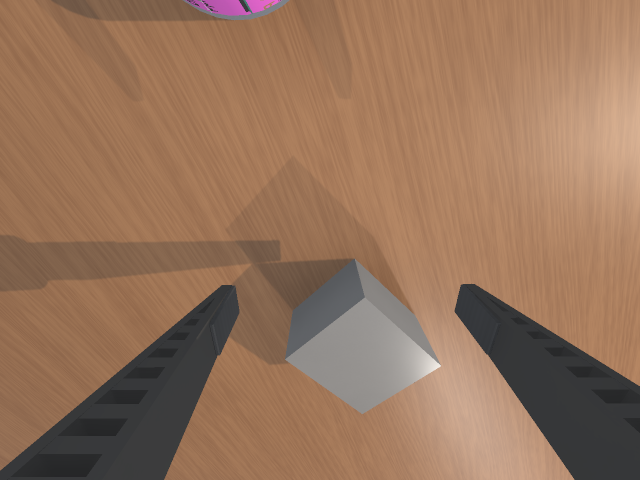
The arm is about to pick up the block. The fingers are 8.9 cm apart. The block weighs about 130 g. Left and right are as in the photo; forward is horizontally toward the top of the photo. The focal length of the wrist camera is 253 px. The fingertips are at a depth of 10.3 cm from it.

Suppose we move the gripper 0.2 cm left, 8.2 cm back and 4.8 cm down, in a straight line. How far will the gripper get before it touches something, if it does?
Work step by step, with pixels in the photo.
Path of the gripper's tip: [347, 298] to [332, 354]
Height above the table: 5.5 cm to 0.6 cm
After 4.3 cm, a finger hits the block at [424, 351].
Answer: About 4.3 cm

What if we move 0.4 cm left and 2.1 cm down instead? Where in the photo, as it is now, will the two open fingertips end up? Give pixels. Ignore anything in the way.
[242, 272] and [427, 271]

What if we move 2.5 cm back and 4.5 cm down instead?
[265, 288] and [412, 287]

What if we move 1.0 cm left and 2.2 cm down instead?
[231, 271] and [414, 270]
